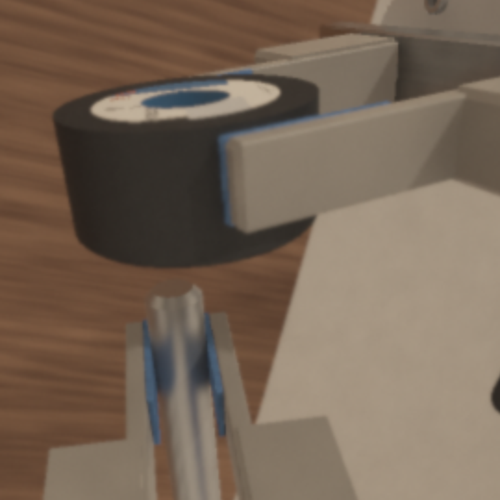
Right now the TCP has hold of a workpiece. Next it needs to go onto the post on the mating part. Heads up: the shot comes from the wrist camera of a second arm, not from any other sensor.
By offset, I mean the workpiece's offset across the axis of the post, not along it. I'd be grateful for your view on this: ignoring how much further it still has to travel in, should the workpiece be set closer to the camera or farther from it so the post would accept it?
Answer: farther
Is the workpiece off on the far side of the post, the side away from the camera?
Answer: No
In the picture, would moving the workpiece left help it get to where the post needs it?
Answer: Yes
